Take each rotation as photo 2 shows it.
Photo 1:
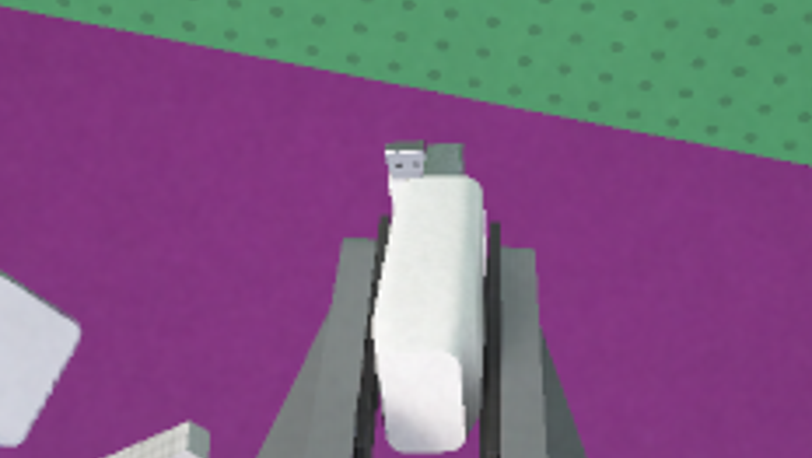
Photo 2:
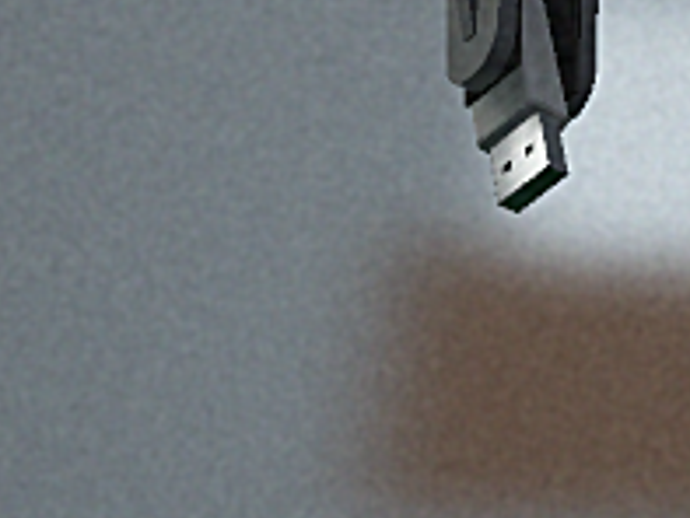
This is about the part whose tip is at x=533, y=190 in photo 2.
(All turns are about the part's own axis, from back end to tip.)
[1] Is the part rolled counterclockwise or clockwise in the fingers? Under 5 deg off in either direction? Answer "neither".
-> clockwise
